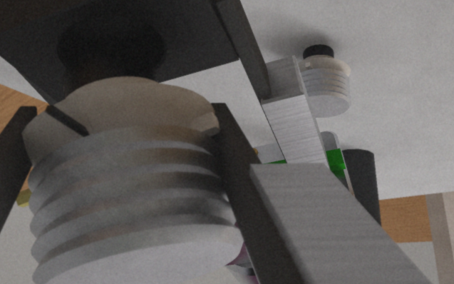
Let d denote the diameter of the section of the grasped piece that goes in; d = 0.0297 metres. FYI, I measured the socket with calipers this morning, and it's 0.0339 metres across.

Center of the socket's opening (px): (112, 52)
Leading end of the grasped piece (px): (108, 72)
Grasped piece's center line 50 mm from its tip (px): (134, 223)
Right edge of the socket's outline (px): (164, 54)
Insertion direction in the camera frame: [-0.03, -0.83, 0.56]
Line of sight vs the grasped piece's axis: 54.8 degrees
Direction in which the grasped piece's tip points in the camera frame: [-0.18, -0.82, 0.54]
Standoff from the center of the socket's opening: 5 mm
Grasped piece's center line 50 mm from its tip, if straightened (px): (104, 226)
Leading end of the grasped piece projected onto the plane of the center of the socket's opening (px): (108, 59)
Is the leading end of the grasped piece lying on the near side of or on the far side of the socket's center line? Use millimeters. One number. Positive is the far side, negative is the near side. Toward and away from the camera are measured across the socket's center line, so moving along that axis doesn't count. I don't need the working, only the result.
+4
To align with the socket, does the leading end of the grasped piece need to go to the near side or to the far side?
Near side
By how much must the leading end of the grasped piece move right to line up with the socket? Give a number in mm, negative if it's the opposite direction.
+1
